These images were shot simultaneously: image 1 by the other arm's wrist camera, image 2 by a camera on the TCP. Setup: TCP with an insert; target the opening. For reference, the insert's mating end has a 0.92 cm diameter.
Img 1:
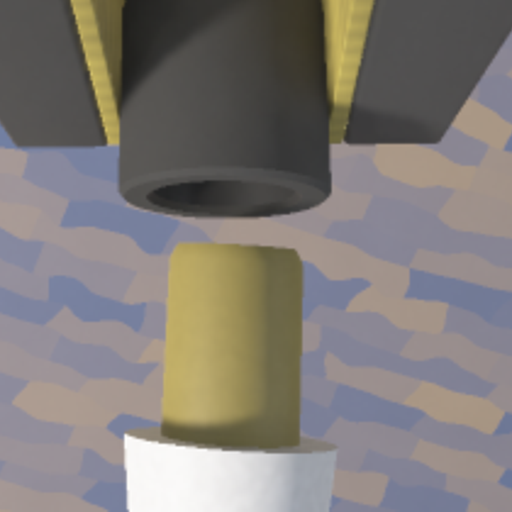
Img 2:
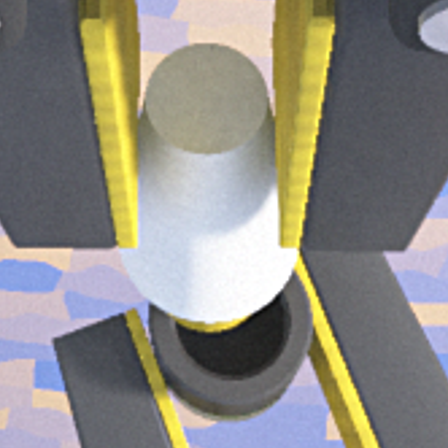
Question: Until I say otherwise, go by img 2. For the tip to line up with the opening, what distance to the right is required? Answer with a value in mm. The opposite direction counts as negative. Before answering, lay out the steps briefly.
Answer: Tip at (207, 281), opening at (230, 318)
Gap along the axis ≈ 2.6 mm
Pushed straight in, it lands at (207, 286)
Its miss has a component of 21.2 px to the left
Scale that way ≈ 11.52 px/mm
Offset = 21.2 / 11.52 = 1.8 mm
=> 1.8
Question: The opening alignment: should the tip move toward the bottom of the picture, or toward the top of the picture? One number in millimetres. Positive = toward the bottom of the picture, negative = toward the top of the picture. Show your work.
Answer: Tip at (207, 281), opening at (230, 318)
Gap along the axis ≈ 2.6 mm
Pushed straight in, it lands at (207, 286)
Its miss has a component of 32.1 px toward the top of the picture
Scale that way ≈ 11.65 px/mm
Offset = 32.1 / 11.65 = 2.8 mm
=> 2.8
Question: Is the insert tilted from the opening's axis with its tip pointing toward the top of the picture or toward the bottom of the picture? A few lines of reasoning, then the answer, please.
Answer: Tip at (207, 281)
30 mm back along its center line: (206, 145)
If it were straight, that would be at (209, 209)
The difference has a component of 64.8 px toward the top of the picture
At about 14.68 px/mm, that's 64.8 / 14.68 = 4.4 mm
Its tail end leans asin(4.4 / 30) = 8° that way, so its tip points toward the bottom of the picture
=> down
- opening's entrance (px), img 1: (224, 198)
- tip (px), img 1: (236, 246)
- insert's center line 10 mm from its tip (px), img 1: (231, 401)
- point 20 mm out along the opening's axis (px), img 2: (235, 281)
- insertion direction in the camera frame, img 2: [0.09, 0.36, 0.93]
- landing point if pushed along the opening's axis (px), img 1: (236, 208)
